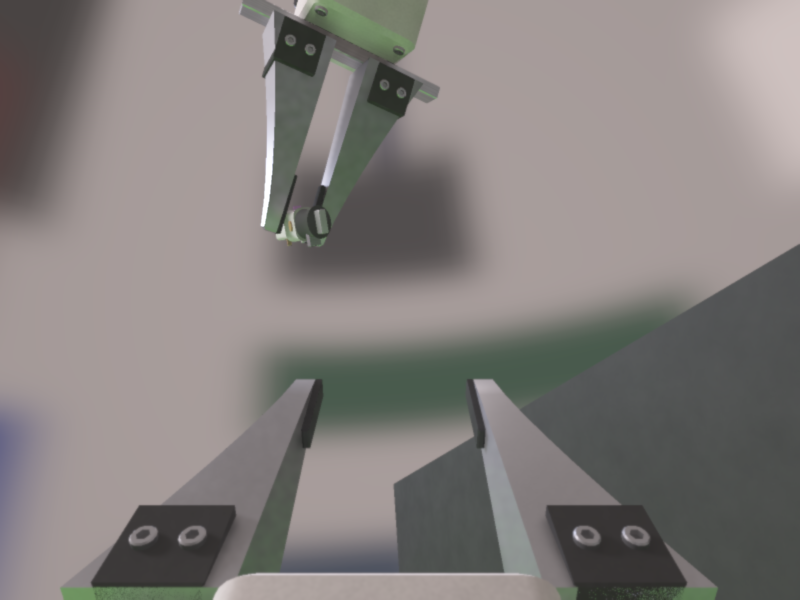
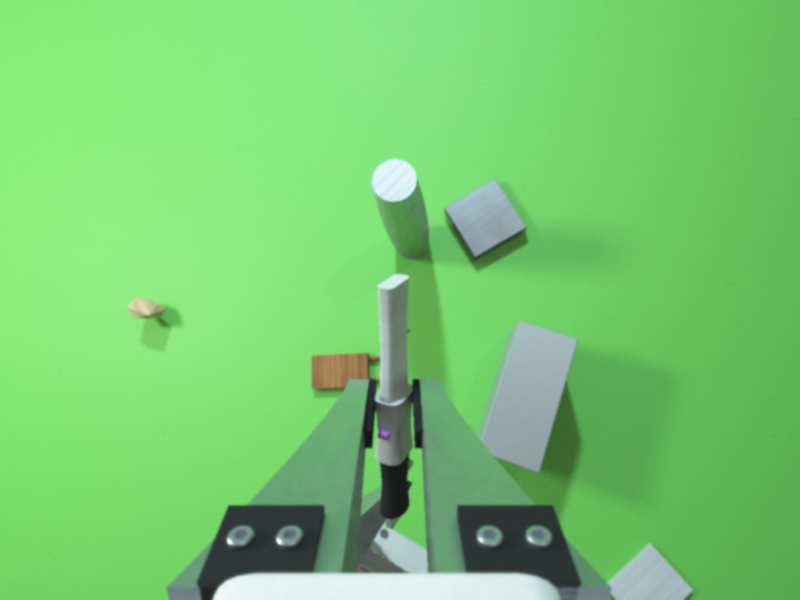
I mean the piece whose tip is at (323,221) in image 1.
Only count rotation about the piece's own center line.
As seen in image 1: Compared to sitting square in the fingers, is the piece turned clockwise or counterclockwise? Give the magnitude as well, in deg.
Counterclockwise, 26°

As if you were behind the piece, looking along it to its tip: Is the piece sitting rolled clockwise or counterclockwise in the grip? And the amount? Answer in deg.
Clockwise, 26°

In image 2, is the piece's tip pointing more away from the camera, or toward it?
Away

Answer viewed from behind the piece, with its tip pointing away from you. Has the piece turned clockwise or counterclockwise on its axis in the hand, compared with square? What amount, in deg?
Clockwise, 26°
